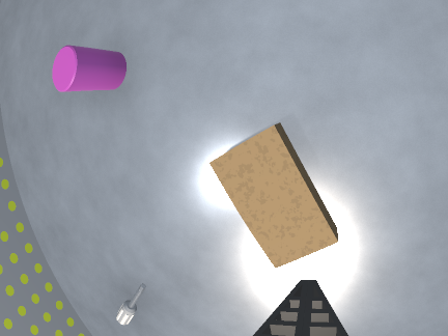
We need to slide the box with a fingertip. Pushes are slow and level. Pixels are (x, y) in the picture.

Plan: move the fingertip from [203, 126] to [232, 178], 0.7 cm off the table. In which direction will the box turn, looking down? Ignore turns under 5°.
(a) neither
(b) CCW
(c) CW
b
